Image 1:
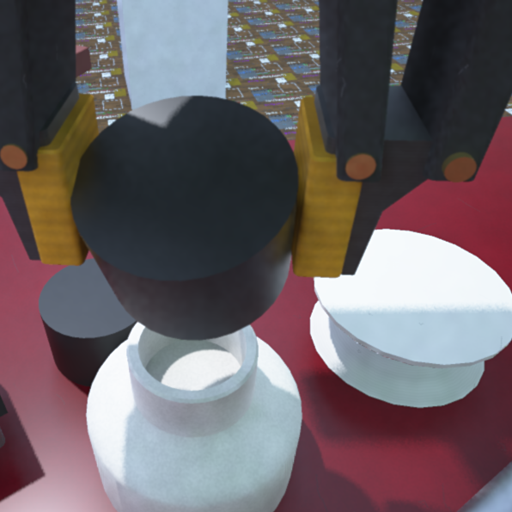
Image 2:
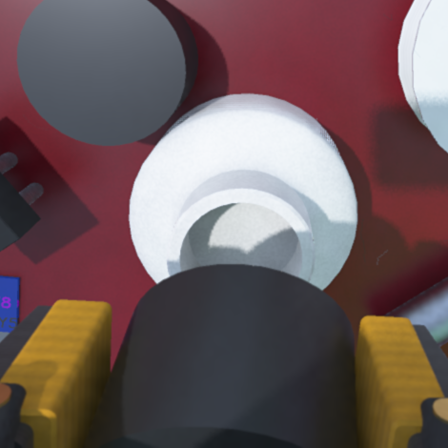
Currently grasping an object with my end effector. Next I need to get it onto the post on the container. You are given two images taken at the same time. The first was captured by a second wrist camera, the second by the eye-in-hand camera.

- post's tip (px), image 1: [192, 344]
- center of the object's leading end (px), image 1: [197, 254]
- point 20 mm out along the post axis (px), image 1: [190, 291]
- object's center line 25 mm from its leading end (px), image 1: [183, 188]
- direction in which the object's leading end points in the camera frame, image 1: [0.13, 0.50, 0.86]
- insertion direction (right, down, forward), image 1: [0.03, 0.77, 0.64]
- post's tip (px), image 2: [241, 259]
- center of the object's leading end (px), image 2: [243, 340]
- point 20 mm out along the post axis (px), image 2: [237, 302]
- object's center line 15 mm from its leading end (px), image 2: [231, 417]
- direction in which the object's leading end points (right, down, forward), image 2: [0.01, -0.57, 0.82]
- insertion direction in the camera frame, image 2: [-0.10, -0.26, 0.96]
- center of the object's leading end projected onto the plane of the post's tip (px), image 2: [249, 262]
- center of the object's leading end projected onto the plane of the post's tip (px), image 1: [198, 346]
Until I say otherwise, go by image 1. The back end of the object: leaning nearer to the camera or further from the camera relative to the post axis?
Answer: nearer
